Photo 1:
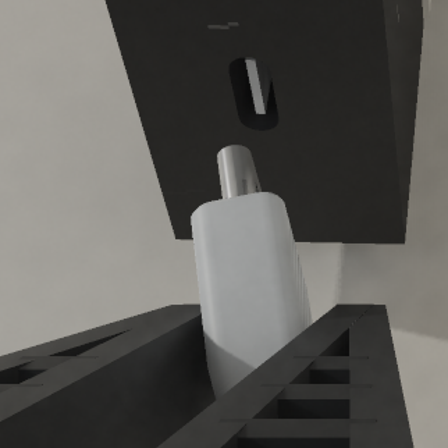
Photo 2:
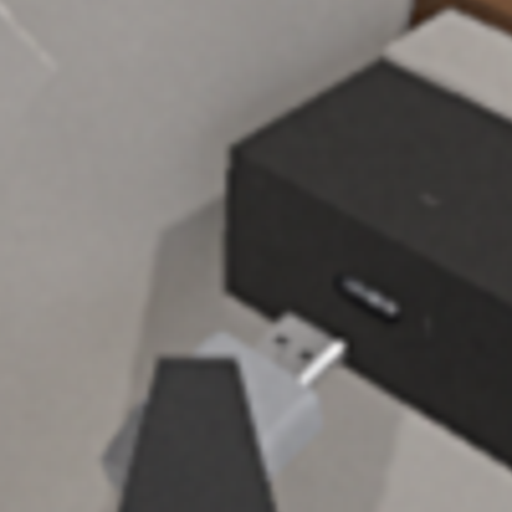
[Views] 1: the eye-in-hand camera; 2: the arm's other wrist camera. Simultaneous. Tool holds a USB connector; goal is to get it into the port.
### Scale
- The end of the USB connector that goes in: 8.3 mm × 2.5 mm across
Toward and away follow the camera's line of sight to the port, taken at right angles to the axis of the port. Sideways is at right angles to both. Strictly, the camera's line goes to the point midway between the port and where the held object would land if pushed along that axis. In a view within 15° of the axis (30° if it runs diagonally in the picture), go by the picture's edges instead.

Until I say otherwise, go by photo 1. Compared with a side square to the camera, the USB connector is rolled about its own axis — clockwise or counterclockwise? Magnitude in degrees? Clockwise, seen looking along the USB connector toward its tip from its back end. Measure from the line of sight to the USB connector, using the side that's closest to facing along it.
counterclockwise, 5°

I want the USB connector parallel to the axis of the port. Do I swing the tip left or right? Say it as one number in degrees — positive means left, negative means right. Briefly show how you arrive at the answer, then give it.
Tip at [240, 175]
10 mm back along its center line: [255, 283]
If it were straight, that would be at [221, 284]
The difference has a component of 32.9 px right
At about 13.97 px/mm, that's 32.9 / 13.97 = 2.4 mm
Its back end leans asin(2.4 / 10) = 14° that way, so its tip points left
Final answer: -14
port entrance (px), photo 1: [254, 95]
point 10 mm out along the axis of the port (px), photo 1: [237, 195]
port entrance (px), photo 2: [365, 300]
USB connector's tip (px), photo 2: [316, 335]
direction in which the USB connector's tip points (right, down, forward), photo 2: [0.69, -0.60, 0.42]
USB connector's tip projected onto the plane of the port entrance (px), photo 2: [365, 300]
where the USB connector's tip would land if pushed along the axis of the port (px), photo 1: [254, 95]
